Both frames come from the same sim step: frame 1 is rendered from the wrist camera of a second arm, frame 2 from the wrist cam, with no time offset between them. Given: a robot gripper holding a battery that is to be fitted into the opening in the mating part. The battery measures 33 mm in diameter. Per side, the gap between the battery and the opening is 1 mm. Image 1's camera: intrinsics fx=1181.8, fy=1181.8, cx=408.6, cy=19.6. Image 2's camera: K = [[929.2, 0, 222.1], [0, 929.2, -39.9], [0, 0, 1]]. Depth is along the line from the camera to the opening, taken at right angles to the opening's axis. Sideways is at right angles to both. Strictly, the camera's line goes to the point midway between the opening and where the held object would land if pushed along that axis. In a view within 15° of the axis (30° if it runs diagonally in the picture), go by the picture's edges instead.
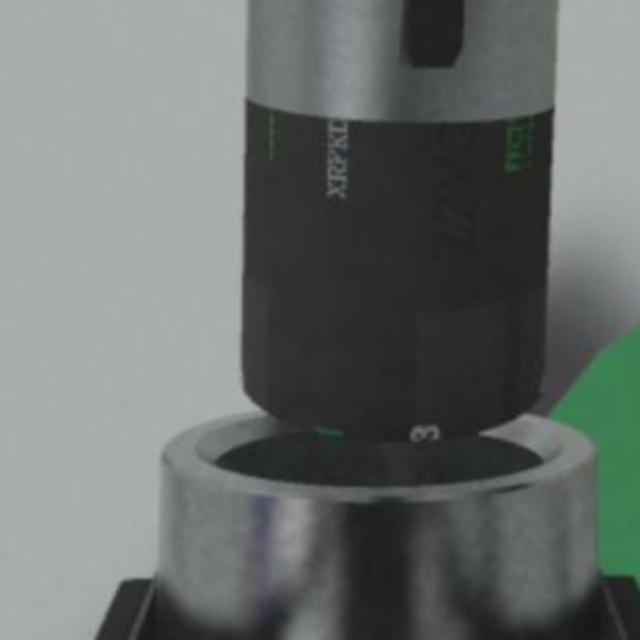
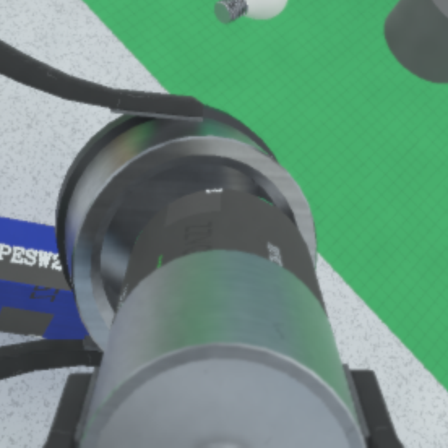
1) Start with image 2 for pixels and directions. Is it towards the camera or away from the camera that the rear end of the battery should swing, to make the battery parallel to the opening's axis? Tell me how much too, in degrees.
Away, 7 deg
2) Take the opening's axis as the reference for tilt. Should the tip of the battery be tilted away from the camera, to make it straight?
No
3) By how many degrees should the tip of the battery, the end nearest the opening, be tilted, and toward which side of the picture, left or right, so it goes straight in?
11° to the left
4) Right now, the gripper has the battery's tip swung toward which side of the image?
Right
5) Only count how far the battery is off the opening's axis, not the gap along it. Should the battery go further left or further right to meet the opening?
left
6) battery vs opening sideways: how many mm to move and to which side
1.5 mm, left
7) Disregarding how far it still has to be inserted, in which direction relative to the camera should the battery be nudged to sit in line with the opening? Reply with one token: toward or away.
toward
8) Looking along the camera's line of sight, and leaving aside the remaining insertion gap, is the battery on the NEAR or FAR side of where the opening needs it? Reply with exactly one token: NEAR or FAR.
FAR
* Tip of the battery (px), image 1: (392, 378)
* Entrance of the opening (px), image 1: (379, 440)
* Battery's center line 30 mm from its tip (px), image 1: (399, 107)
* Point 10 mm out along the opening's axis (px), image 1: (380, 344)
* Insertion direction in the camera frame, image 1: [0.00, 0.99, -0.13]
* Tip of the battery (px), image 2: (220, 281)
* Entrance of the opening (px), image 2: (198, 261)
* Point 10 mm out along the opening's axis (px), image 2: (210, 282)
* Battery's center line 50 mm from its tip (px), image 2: (221, 437)
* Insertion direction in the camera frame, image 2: [-0.23, -0.04, 0.97]
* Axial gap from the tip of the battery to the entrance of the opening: 6.0 mm
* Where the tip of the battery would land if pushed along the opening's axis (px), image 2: (213, 269)
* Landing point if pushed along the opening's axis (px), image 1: (392, 434)
